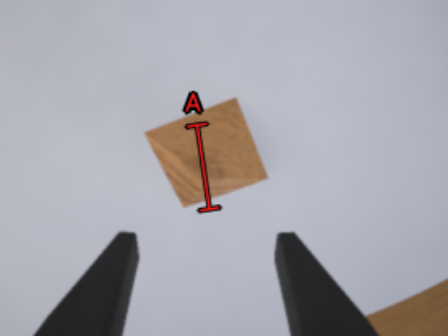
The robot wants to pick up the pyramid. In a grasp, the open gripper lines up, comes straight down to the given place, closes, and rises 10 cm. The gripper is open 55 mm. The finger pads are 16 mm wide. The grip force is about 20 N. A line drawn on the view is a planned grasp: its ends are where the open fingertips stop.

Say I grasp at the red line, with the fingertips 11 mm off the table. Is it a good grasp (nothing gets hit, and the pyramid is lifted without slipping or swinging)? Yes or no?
No
